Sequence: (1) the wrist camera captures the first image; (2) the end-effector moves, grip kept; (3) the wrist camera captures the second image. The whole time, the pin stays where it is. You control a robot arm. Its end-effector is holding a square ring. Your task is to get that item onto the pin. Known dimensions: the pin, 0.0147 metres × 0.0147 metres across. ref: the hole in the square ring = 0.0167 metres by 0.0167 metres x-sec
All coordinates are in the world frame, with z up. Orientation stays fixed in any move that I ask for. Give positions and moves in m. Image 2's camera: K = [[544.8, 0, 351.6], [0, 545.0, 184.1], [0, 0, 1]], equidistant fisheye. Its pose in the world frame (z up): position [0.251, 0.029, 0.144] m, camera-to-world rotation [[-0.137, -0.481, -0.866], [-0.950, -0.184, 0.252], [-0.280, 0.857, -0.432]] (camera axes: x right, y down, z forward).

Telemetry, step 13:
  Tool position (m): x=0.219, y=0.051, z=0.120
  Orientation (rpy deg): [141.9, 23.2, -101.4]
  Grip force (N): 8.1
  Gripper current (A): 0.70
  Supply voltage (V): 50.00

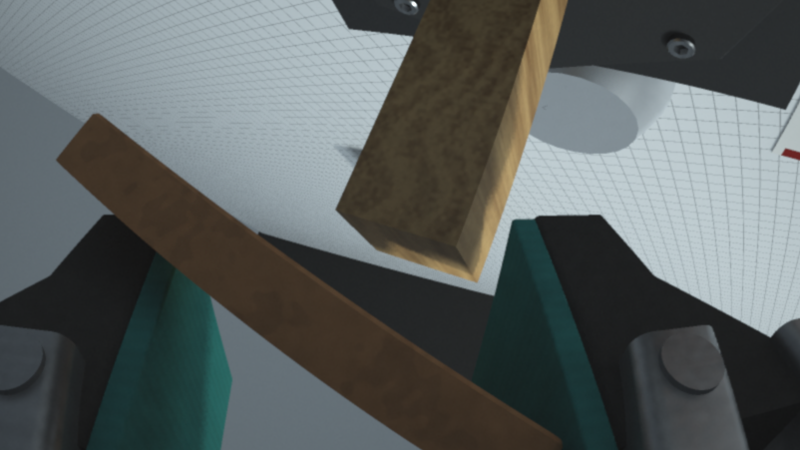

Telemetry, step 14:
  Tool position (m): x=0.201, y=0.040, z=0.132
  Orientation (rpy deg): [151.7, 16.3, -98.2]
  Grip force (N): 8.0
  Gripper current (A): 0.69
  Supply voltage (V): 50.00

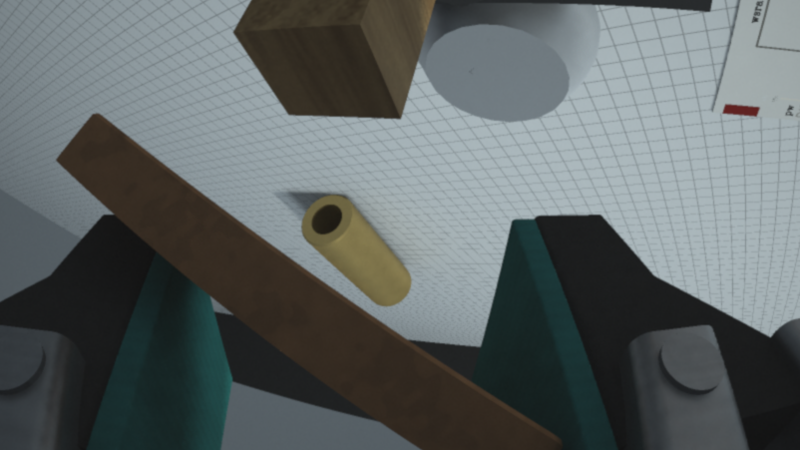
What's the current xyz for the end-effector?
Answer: x=0.201, y=0.040, z=0.132
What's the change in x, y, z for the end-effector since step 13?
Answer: x=-0.018, y=-0.011, z=0.012
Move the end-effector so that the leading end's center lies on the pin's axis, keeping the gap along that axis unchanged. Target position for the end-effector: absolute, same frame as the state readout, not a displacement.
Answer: x=0.207, y=0.047, z=0.132
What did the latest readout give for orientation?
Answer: [151.7, 16.3, -98.2]
